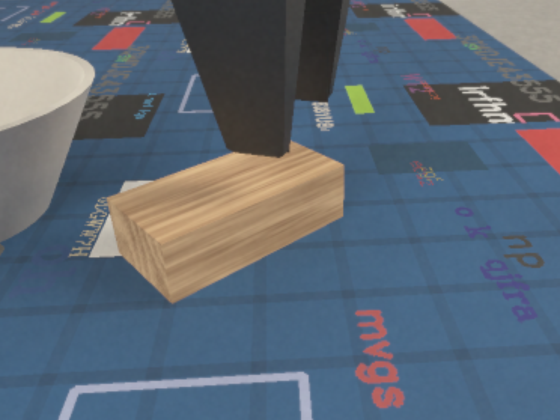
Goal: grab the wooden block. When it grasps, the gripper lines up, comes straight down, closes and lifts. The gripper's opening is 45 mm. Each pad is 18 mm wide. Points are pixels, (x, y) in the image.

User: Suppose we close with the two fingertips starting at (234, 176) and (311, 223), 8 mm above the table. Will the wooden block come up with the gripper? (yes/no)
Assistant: yes
